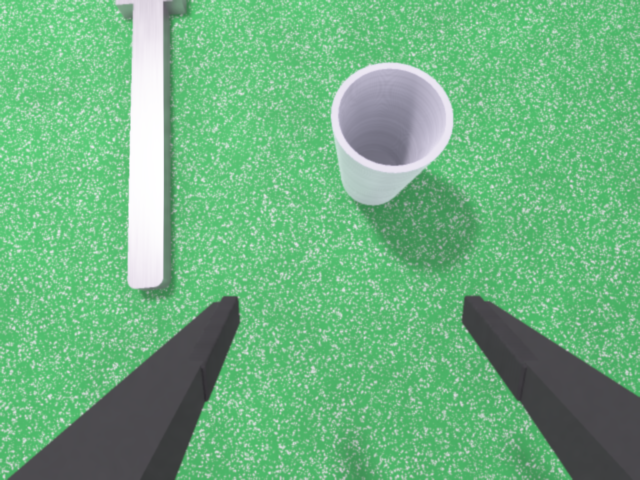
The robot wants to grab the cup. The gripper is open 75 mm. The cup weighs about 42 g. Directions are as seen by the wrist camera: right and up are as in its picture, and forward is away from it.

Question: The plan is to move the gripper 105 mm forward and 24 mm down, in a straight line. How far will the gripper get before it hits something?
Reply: All the way

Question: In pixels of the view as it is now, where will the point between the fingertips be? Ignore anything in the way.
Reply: [337, 317]

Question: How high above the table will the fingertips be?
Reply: 11 mm

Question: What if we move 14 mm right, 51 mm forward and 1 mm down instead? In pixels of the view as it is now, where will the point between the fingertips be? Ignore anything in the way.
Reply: [372, 291]

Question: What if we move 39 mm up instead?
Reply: [350, 194]

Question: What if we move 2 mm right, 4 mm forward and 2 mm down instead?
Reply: [356, 311]

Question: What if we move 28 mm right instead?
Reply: [432, 309]
